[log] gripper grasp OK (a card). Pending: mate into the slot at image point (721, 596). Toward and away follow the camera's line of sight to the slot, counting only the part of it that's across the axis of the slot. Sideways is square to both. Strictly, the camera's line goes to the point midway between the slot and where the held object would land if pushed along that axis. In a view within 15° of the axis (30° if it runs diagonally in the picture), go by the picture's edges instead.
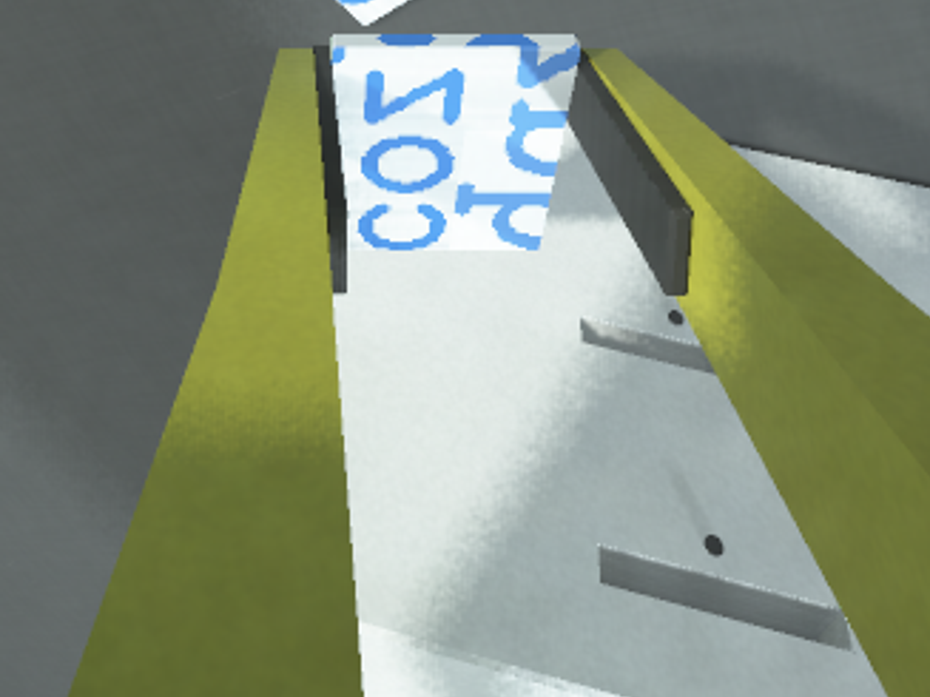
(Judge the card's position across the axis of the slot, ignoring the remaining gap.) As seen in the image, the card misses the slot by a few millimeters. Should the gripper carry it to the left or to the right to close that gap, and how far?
To the right, 39.9 mm

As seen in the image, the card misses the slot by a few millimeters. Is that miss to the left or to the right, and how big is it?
To the left, 39.9 mm

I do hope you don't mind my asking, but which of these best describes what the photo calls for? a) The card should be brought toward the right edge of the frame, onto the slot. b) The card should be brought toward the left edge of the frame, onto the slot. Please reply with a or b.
a

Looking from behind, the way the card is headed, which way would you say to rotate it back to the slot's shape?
Clockwise.

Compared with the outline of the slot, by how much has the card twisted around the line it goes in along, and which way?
Anticlockwise, 11°.

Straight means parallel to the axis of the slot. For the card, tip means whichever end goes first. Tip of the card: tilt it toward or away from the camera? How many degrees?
Toward, 4°

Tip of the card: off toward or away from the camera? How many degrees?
Away, 4°

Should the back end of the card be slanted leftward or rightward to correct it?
It should be slanted rightward.

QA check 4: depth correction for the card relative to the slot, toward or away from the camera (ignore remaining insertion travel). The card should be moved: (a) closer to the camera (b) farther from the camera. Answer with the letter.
a

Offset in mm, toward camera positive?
-0.6 mm

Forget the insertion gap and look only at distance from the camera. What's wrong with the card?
Too far from the camera.
